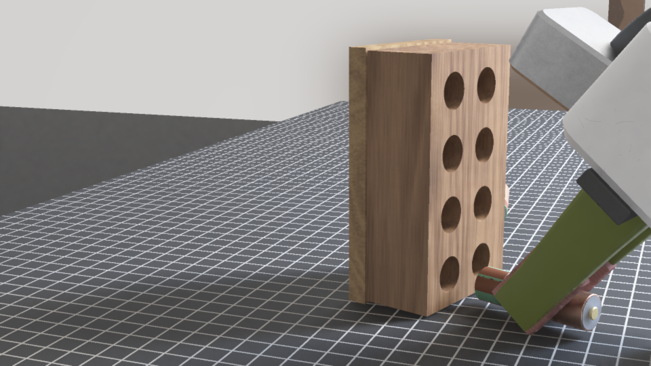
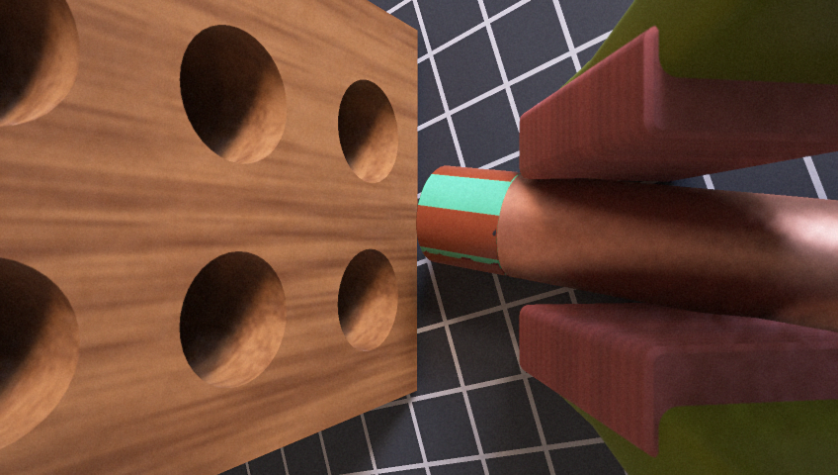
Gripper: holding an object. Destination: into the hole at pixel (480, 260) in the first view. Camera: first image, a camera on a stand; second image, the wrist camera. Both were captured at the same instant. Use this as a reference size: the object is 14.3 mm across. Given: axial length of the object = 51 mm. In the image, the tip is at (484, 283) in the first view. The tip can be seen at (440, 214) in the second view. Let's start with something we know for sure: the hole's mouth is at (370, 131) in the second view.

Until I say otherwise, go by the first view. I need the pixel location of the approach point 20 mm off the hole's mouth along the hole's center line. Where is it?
(523, 269)
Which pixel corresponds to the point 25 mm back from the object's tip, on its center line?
(535, 297)
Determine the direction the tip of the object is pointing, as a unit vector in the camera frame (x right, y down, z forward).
[-0.67, -0.14, 0.73]
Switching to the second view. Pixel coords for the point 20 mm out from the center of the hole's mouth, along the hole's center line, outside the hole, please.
(494, 117)
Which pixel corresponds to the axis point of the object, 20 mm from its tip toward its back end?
(572, 232)
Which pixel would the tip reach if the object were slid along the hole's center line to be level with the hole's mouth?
(389, 215)
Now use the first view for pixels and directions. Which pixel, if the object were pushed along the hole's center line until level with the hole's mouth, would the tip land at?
(465, 278)
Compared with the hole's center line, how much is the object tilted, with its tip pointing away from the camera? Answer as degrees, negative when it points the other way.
8
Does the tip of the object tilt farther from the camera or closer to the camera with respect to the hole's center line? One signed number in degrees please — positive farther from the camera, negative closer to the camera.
8
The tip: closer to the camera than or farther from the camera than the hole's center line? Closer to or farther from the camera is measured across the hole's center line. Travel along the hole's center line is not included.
Closer
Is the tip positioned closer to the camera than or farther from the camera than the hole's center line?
Closer
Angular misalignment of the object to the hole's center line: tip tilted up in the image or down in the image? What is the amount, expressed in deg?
2° up
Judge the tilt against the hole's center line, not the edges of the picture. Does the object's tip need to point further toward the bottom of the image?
Yes
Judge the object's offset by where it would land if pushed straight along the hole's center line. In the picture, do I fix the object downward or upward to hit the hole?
Fix it upward in the picture.
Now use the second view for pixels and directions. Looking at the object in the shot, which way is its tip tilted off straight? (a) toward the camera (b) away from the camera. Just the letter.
b
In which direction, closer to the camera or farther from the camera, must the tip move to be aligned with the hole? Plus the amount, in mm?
3.5 mm closer
